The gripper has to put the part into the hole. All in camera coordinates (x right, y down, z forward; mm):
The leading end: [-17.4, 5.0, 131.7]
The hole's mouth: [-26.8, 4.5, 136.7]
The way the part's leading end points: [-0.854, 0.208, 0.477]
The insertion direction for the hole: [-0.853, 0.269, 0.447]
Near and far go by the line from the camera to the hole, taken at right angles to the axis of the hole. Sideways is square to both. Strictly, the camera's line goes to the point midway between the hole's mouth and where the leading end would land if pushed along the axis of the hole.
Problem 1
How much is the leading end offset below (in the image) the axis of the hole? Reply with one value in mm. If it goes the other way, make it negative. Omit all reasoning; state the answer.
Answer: 3.3

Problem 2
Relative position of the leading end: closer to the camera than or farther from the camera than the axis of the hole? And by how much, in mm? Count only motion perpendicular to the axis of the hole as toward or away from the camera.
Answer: closer, 0.6 mm

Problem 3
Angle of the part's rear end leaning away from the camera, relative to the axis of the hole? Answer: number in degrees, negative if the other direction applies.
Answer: -2.1

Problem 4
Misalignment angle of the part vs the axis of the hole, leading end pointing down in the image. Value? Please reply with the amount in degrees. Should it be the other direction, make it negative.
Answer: -3.3
